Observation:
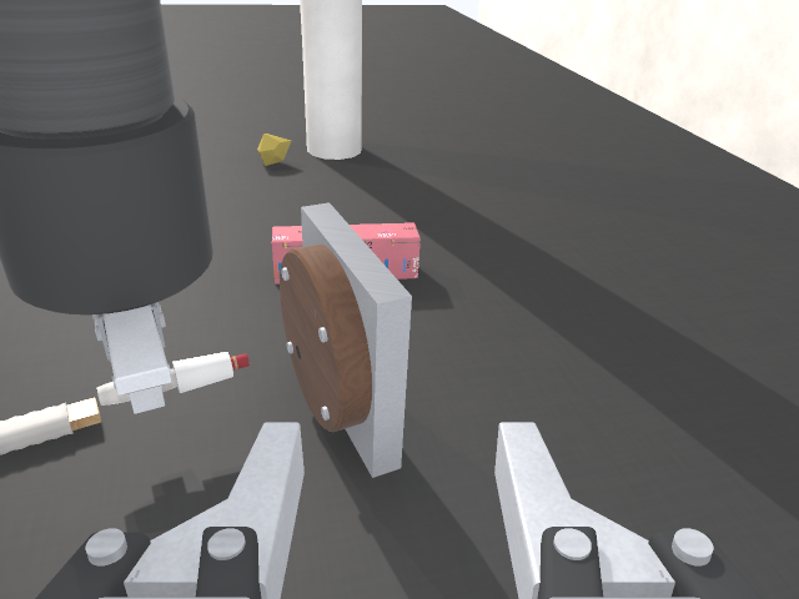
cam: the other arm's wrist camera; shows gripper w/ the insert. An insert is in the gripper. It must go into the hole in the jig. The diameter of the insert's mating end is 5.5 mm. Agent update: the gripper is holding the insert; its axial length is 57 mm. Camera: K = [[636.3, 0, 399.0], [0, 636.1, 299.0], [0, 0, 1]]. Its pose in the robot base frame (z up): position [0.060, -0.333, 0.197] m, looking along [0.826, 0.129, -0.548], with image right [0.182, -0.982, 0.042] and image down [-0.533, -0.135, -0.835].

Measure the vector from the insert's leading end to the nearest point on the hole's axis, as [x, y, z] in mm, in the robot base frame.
[-2.6, -1.9, -0.1]

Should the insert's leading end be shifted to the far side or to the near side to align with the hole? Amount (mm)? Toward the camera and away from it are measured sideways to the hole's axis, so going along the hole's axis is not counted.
Hard to tell from this view: probably between 9.0 mm to the near side and 1.0 mm to the far side. I'd look again from closer, or from another side.

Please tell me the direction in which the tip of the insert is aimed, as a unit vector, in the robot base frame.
[0.60, -0.80, 0.00]

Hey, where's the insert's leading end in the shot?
(247, 359)

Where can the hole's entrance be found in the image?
(298, 352)

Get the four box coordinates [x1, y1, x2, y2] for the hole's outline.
[296, 345, 300, 359]

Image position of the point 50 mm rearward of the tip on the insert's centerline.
(118, 391)

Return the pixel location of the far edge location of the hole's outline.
(296, 353)

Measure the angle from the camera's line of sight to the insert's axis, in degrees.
81 degrees

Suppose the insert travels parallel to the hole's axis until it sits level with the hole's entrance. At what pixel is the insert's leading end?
(295, 348)

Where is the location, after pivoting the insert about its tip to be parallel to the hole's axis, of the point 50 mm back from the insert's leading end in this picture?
(118, 391)
